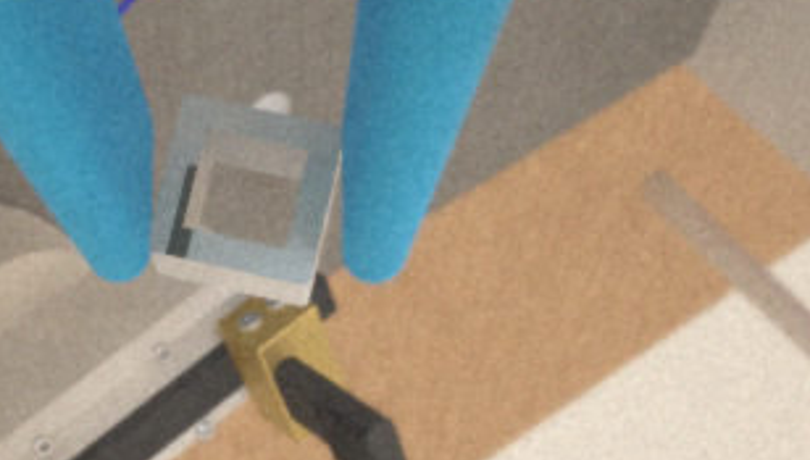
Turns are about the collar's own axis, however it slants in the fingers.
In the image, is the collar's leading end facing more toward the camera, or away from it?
away
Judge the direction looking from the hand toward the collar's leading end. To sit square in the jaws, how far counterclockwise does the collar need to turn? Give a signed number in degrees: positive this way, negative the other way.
13
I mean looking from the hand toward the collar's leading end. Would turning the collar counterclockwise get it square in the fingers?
yes
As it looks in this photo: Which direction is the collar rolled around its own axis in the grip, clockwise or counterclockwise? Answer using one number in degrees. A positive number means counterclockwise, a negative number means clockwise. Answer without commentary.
-13
